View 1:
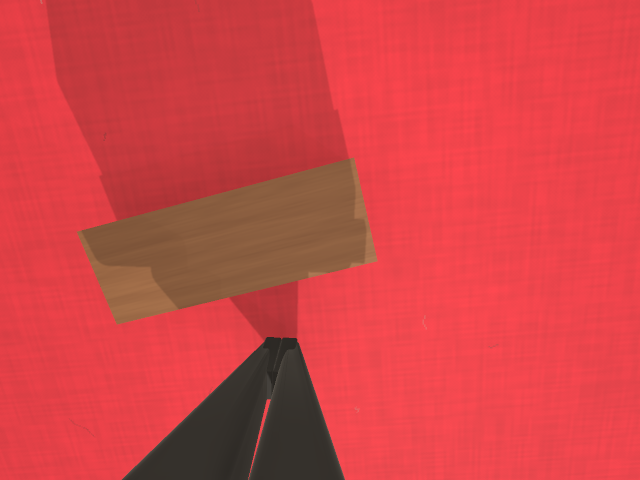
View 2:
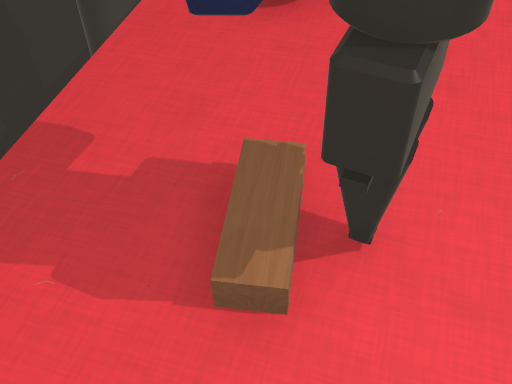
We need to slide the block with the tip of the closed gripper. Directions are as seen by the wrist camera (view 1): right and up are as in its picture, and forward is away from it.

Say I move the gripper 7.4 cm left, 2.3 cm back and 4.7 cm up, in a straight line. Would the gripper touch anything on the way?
Yes

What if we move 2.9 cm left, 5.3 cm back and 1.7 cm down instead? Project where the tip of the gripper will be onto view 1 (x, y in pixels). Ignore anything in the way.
[173, 462]

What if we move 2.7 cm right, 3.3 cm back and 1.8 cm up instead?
[337, 336]
